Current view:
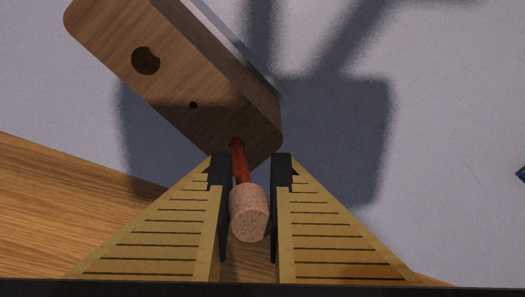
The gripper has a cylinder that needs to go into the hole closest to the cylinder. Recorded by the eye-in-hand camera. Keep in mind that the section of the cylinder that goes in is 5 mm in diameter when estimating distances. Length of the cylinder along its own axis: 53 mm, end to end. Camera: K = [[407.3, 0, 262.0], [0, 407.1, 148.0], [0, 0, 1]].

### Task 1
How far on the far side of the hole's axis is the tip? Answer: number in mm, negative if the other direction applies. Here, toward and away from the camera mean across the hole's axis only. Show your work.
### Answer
Tip at (236, 142), hole at (236, 145)
Gap along the axis ≈ 7.1 mm
Pushed straight in, it lands at (237, 134)
Its miss has a component of 10.8 px toward the camera
Scale that way ≈ 2.22 px/mm
Offset = 10.8 / 2.22 = 4.9 mm
Answer: -4.9
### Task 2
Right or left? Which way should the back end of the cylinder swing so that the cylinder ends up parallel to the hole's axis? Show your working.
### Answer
Tip at (236, 142)
50 mm back along its center line: (250, 219)
If it were straight, that would be at (224, 220)
The difference has a component of 25.7 px right
At about 3.59 px/mm, that's 25.7 / 3.59 = 7.2 mm
Its back end leans asin(7.2 / 50) = 8° that way, so its tip points left
Answer: left
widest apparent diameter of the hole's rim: 16 px
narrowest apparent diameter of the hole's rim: 14 px
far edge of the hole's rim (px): (235, 152)
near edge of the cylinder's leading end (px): (237, 136)
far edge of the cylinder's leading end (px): (235, 147)
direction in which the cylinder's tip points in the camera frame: [-0.14, -0.45, 0.88]
